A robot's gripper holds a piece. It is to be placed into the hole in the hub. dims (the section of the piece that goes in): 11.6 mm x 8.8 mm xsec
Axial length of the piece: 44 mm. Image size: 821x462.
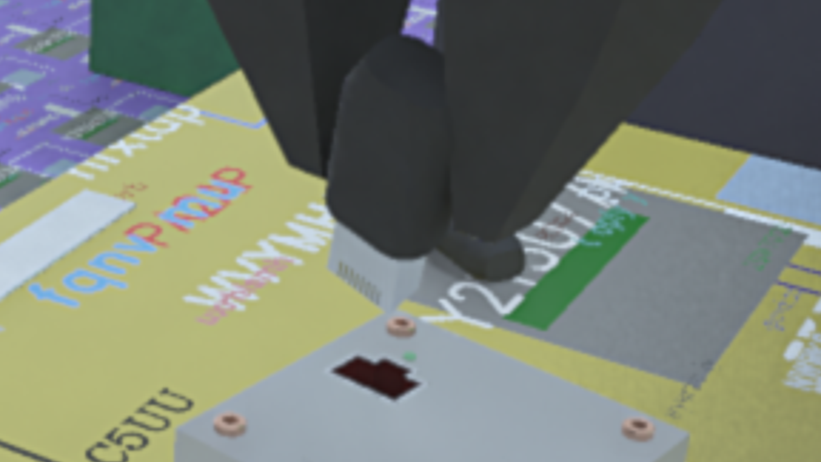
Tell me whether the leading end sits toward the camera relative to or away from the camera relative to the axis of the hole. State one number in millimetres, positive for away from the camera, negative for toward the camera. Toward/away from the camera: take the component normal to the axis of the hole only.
-3.7

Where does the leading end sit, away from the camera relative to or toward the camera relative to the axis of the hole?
toward

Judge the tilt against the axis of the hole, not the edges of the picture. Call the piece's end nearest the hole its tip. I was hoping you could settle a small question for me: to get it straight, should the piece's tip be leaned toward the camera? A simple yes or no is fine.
Yes

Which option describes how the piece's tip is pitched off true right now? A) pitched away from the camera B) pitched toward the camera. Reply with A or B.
A

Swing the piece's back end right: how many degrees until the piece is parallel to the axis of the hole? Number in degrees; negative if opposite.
-4

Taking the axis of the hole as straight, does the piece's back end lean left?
no
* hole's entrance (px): (375, 377)
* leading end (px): (372, 279)
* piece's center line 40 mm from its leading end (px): (413, 90)
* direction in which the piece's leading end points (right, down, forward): [-0.05, 0.57, 0.82]

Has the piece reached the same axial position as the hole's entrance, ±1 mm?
no
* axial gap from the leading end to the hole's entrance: 18.2 mm
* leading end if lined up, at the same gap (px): (386, 268)
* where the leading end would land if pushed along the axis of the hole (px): (361, 388)
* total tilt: 26 deg
